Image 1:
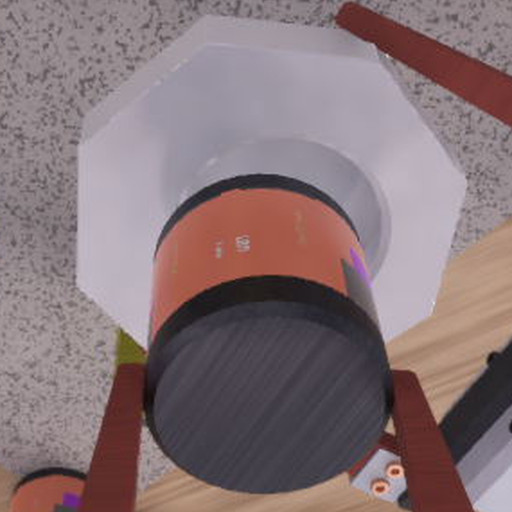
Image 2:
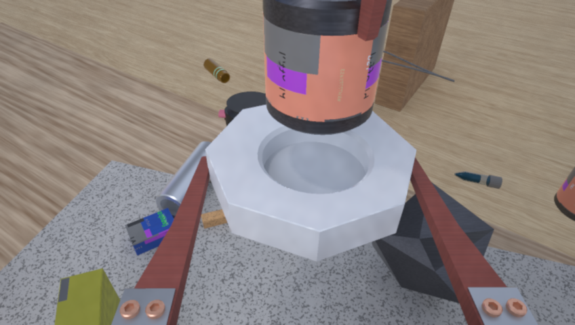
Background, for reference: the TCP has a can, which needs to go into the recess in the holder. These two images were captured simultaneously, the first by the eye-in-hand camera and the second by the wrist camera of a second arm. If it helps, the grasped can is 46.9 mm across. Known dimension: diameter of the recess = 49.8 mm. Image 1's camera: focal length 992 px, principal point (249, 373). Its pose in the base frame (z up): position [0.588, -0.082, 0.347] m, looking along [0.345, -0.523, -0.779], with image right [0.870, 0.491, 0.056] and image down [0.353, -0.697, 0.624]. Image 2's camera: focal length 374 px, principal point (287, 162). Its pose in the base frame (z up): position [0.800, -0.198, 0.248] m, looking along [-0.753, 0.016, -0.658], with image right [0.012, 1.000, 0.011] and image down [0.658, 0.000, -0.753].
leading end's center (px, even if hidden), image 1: (257, 263)
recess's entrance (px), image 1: (281, 236)
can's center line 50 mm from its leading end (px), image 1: (269, 406)
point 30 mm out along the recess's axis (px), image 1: (289, 305)
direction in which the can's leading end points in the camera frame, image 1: [-0.04, -0.62, 0.79]
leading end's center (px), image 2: (318, 106)
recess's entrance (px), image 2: (315, 153)
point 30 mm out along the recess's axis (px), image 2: (320, 96)
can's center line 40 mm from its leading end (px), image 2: (325, 15)
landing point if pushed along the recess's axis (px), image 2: (315, 142)
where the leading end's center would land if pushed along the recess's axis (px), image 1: (254, 220)
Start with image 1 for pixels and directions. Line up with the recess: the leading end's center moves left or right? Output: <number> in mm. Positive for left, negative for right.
-6.2
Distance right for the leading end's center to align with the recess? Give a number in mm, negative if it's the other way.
6.2
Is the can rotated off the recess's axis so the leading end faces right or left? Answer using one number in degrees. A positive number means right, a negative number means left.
0
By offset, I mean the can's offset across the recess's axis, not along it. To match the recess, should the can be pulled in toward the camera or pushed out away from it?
Pushed out
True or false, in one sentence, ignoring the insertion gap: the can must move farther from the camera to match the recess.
True, it must move farther from the camera.
